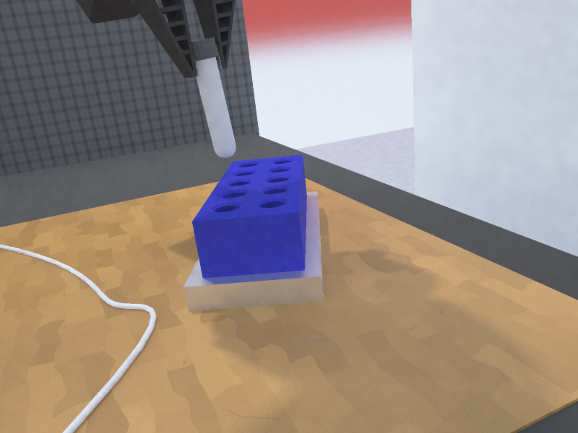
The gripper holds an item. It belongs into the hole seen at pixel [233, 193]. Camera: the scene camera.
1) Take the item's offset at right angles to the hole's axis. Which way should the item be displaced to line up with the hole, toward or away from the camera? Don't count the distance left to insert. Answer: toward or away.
toward
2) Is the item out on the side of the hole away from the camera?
Yes
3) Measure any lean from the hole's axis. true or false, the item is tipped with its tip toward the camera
false
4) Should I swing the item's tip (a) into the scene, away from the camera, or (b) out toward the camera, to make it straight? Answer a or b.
b
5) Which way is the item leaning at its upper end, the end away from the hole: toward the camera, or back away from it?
Toward the camera
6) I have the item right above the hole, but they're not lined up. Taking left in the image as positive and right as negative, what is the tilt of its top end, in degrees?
5°
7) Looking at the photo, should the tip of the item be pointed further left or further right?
It should be pointed further left.
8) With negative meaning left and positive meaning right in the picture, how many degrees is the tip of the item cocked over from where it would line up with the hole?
5°
